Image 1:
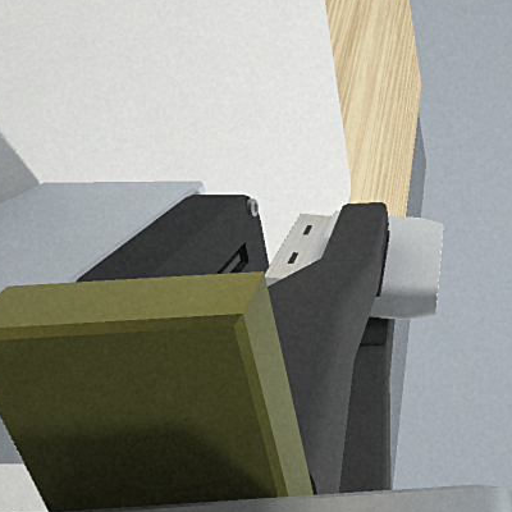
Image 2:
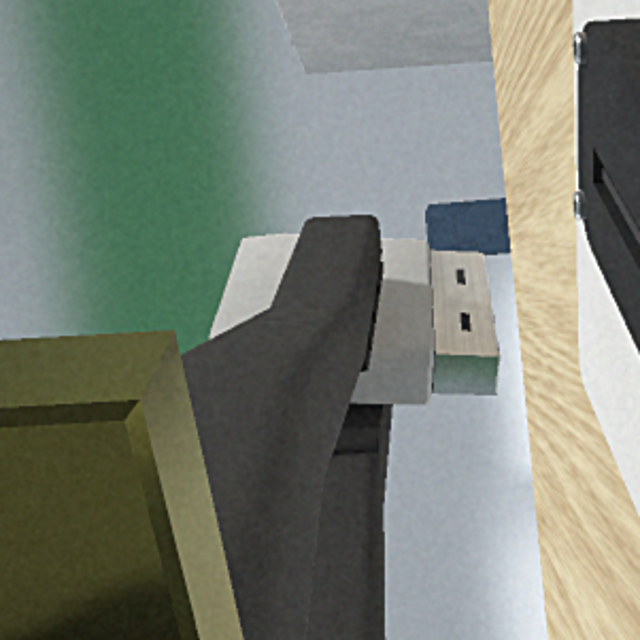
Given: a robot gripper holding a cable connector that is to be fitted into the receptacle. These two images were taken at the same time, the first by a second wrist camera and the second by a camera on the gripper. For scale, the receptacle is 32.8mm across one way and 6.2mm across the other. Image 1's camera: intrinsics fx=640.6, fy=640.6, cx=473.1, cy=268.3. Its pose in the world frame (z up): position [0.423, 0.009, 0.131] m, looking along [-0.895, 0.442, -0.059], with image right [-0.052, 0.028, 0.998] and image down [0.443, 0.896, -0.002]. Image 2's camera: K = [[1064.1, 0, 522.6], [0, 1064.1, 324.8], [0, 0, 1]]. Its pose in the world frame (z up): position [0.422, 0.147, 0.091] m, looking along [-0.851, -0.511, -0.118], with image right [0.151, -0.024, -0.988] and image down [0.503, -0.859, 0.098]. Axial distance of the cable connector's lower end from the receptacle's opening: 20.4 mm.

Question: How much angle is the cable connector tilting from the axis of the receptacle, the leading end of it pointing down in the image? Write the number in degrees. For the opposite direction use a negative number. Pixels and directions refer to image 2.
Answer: 8
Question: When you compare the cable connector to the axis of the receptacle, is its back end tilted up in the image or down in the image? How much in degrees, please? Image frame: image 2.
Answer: 8° up
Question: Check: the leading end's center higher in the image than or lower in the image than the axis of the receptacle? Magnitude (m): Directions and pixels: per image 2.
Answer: 0.014 m lower
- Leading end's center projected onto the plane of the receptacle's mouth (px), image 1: (198, 253)
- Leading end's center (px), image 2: (490, 318)
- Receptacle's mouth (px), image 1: (223, 279)
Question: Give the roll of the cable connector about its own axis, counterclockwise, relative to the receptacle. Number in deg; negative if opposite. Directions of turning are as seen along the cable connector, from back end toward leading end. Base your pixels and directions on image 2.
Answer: 2
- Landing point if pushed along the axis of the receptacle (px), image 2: (628, 304)
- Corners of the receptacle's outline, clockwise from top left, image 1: (245, 241), (249, 262), (197, 322), (192, 299)
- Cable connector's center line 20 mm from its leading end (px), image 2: (348, 312)
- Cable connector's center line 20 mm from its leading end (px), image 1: (369, 260)
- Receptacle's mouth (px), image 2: (616, 207)
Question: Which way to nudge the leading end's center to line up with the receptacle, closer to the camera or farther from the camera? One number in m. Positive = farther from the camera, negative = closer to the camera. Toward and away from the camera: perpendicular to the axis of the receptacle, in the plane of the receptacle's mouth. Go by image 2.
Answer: 0.003
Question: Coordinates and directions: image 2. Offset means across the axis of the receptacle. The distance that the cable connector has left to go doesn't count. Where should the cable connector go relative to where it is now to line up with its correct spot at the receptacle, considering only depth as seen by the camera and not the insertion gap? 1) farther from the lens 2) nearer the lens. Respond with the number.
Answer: 1
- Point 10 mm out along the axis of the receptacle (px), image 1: (261, 278)
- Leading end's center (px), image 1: (283, 253)
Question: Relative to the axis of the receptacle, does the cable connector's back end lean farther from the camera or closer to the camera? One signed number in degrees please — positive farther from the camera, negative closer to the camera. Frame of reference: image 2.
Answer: 0
